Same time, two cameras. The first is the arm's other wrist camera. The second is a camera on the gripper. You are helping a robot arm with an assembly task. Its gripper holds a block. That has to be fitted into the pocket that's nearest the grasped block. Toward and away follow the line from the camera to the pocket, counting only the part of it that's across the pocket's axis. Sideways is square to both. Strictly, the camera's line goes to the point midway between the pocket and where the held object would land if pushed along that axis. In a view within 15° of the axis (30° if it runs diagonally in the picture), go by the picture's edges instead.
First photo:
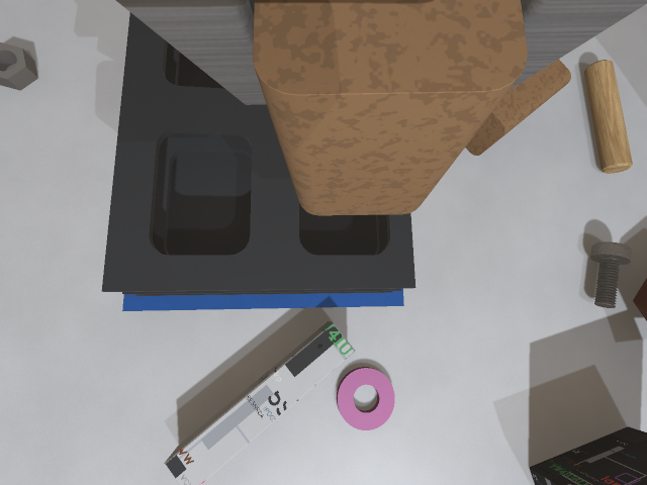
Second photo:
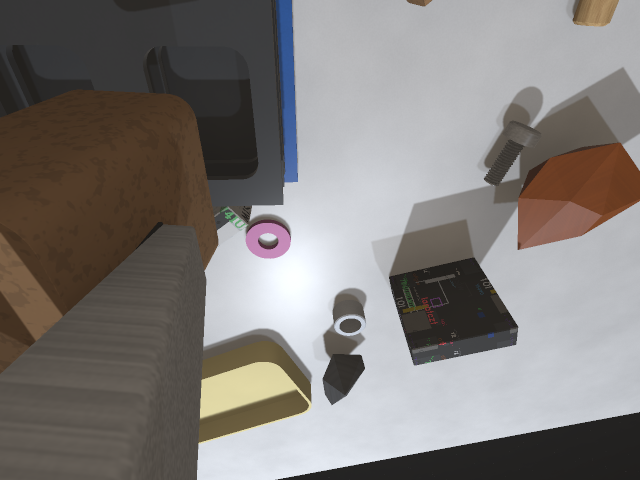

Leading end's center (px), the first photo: (358,131)
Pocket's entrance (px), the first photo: (344,193)
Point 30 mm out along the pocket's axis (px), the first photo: (357,167)
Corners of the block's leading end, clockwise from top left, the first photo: (299,56), (414,54), (424,214), (297,216)
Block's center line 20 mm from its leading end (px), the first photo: (363,89)
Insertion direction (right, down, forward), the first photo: [-0.13, 0.20, 0.97]
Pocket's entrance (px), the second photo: (205,120)
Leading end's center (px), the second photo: (149,182)
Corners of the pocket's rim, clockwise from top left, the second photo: (137,46), (246,46), (260,179), (172,180)
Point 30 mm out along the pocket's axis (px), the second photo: (188,148)
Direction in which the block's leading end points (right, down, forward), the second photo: [0.07, -0.58, 0.81]
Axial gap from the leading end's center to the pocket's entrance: 55.9 mm
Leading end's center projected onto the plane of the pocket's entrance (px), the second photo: (193,120)
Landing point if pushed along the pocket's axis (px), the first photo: (333,193)
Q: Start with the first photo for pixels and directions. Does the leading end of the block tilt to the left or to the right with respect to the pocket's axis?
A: Right
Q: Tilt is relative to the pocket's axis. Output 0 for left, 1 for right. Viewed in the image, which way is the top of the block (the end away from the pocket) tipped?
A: 0
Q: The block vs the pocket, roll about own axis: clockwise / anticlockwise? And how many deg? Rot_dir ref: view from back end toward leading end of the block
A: 1° clockwise
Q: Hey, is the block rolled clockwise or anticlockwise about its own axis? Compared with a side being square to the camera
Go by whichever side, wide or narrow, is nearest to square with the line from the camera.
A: Anticlockwise
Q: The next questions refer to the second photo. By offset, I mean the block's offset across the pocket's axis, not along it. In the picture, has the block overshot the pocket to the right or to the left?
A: It has overshot to the left.
